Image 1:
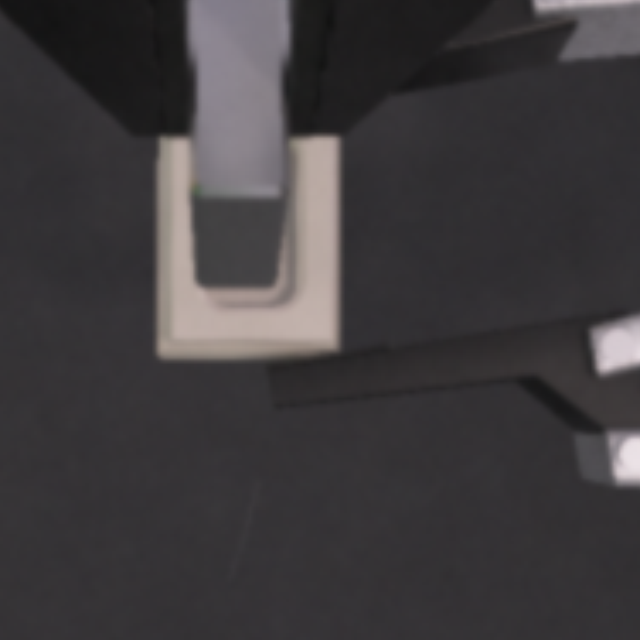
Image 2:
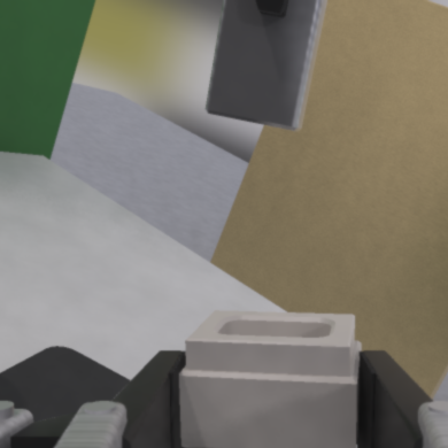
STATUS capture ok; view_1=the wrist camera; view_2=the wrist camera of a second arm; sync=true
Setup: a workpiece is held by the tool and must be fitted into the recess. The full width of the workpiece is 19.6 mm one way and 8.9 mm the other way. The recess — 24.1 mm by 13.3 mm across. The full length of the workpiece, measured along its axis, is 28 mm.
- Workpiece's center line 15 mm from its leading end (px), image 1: (237, 146)
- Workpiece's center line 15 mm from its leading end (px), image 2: (267, 48)
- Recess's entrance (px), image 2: (274, 325)
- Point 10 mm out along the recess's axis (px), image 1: (254, 208)
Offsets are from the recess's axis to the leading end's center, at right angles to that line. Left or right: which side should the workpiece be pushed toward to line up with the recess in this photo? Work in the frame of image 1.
right
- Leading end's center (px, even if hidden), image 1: (236, 202)
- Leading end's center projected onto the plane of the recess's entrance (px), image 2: (257, 320)
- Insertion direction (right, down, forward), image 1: [-0.02, 0.01, 1.00]
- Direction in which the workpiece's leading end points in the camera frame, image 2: [-0.19, 0.95, 0.23]
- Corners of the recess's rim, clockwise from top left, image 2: (228, 315), (332, 319), (327, 337), (213, 332)
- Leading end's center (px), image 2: (253, 122)
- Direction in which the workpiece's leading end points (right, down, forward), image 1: [0.00, 0.21, 0.98]
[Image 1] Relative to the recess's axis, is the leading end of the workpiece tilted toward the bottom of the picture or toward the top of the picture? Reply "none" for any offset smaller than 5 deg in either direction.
Down
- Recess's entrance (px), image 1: (251, 219)
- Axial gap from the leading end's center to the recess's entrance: 43.0 mm
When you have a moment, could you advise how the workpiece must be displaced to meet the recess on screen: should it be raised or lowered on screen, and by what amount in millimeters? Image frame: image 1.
Raised, 4.5 mm
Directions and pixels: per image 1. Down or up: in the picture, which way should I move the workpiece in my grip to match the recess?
up
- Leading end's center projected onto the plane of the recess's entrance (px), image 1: (227, 251)
